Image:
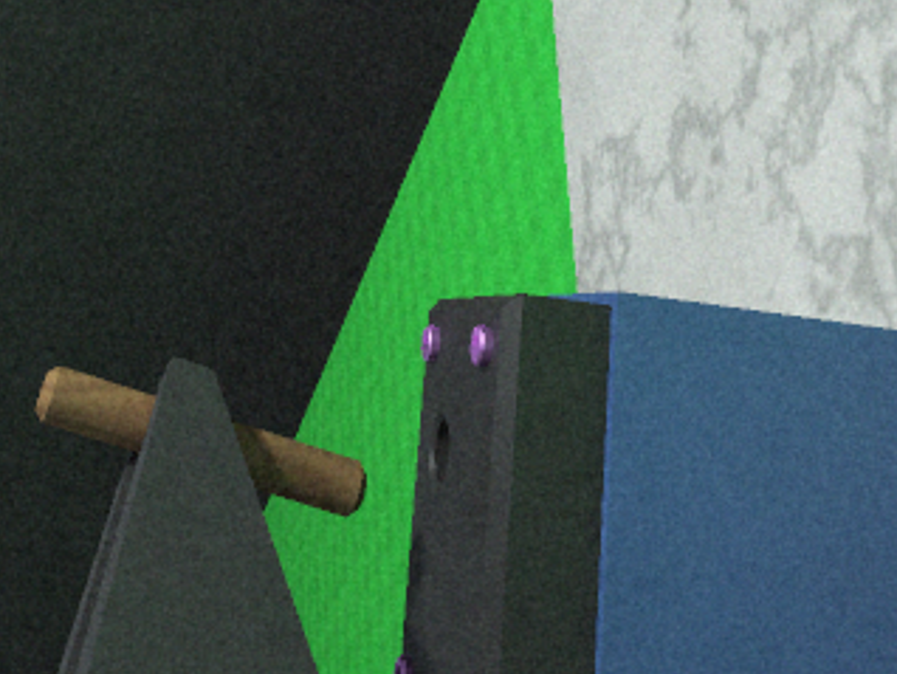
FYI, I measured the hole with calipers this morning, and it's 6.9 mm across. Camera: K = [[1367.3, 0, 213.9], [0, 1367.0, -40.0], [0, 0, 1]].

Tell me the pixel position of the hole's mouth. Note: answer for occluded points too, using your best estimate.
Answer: (438, 450)

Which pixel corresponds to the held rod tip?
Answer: (359, 491)

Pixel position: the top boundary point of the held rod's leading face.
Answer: (364, 471)

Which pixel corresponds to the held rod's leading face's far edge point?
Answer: (354, 489)

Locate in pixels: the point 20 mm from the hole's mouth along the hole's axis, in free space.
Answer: (262, 427)

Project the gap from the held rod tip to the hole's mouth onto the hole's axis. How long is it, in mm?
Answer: 9 mm

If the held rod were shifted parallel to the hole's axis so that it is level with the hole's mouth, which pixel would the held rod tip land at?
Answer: (435, 500)

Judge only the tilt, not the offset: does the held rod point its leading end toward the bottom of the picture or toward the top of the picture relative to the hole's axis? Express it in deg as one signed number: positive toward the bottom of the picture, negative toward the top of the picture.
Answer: +10

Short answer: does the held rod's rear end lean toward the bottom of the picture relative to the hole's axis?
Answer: no

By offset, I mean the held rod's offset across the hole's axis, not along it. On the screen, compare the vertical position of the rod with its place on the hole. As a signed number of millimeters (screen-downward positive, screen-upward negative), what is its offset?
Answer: +5 mm

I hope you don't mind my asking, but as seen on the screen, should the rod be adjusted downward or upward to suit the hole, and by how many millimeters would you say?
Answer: Upward, 5 mm
